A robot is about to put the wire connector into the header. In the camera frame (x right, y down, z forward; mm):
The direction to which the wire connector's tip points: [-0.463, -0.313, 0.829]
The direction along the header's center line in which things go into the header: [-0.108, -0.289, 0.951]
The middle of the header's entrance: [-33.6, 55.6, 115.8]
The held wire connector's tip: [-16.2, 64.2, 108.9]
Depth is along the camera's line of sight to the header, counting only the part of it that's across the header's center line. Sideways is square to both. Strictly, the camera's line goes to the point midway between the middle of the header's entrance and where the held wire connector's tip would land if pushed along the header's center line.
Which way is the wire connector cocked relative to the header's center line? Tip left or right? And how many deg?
Left, 22°
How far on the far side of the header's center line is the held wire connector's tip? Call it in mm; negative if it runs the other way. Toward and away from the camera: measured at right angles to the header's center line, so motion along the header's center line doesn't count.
+3.5
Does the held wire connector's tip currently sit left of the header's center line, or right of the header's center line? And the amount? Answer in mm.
Right, 17.1 mm
